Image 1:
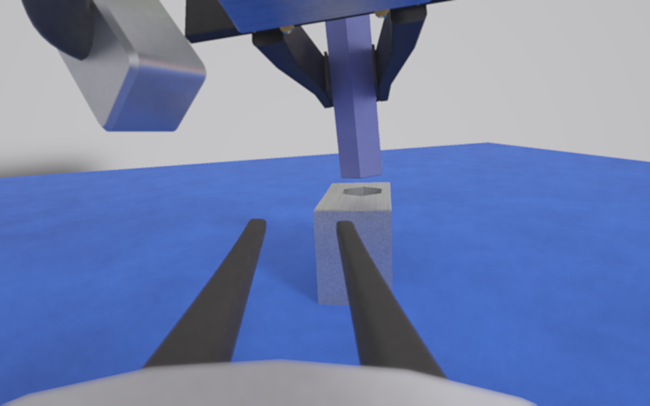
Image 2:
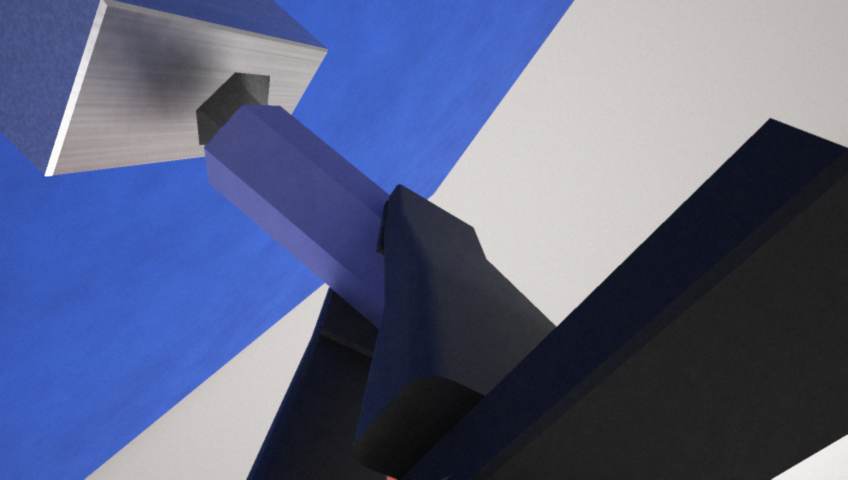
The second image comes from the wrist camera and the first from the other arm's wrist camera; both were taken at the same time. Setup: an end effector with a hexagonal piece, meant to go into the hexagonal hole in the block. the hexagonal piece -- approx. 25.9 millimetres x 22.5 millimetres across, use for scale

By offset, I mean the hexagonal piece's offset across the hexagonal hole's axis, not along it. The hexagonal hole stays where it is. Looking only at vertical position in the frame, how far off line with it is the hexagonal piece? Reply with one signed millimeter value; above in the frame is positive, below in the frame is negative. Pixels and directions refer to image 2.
-4.7 mm
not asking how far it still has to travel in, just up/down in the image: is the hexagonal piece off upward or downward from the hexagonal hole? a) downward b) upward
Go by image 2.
a
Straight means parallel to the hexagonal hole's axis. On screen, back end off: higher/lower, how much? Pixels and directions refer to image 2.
Higher, 3.1°
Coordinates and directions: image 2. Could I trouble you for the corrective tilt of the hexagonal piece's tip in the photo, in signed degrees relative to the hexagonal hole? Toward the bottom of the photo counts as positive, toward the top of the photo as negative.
-3.1°
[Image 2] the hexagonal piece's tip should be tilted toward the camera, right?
yes
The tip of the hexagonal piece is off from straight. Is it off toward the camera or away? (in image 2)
away
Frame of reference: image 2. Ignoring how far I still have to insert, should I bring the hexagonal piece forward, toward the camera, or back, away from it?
I should bring it back.
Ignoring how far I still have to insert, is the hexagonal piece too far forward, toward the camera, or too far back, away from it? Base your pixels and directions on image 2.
It's too far forward.
